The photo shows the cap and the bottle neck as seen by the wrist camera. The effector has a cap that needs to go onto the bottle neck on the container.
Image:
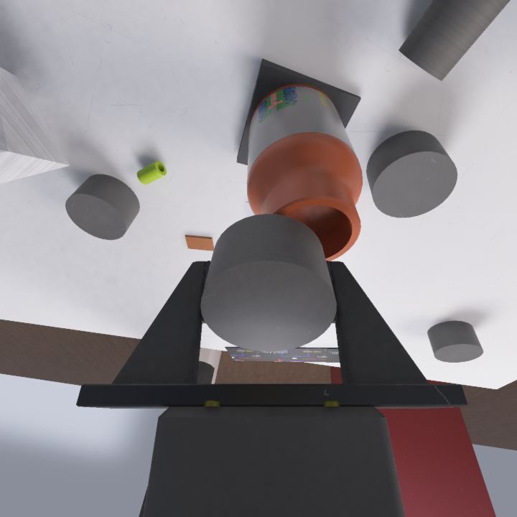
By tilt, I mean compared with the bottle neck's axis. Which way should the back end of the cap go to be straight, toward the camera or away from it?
Away from the camera, by 11°.

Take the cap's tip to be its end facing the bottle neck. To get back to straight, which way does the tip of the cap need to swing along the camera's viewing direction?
Toward the camera

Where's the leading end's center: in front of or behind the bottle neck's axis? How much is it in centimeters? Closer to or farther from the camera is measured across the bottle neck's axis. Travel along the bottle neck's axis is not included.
Behind, 0.6 cm

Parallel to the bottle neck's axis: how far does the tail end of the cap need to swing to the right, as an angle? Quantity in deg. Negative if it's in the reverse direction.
0

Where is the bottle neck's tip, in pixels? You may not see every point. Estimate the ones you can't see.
(311, 236)

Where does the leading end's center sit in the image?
(268, 261)

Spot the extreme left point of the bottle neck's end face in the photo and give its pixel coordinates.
(265, 241)

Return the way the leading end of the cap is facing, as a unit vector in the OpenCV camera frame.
[0.03, -0.62, 0.78]

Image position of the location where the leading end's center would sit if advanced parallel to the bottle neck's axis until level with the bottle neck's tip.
(267, 250)

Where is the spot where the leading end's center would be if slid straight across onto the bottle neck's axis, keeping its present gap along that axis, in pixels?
(313, 248)
